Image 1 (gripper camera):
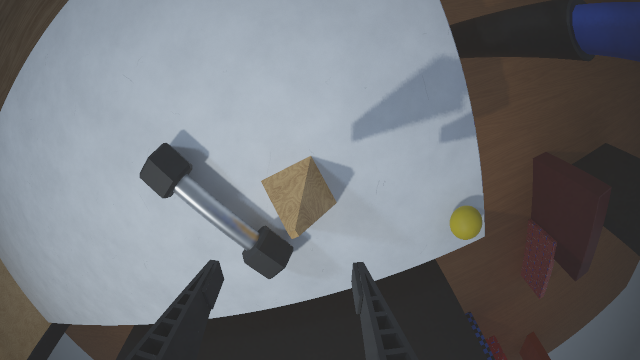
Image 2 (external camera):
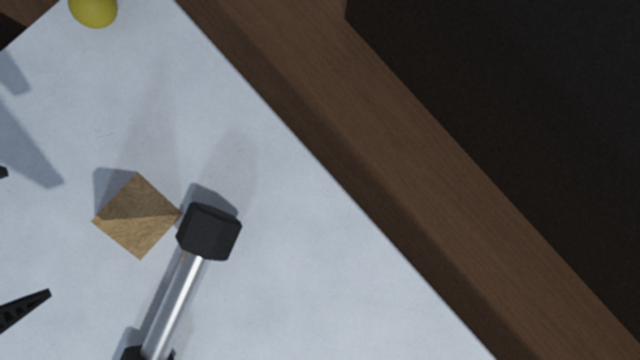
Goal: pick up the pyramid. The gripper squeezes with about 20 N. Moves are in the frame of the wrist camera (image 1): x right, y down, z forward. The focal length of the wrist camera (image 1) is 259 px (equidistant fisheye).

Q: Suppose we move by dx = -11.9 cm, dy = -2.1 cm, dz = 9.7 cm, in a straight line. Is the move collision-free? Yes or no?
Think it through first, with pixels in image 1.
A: Path of the gripper's tip: (284, 272) to (181, 209)
Height above the table: 13.9 cm to 4.0 cm
Nothing is in the way.
Answer: Yes

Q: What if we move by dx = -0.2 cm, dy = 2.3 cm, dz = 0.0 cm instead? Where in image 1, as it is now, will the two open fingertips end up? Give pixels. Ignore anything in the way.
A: (222, 304) and (346, 308)

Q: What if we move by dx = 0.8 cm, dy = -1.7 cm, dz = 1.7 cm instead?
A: (242, 235) and (362, 235)
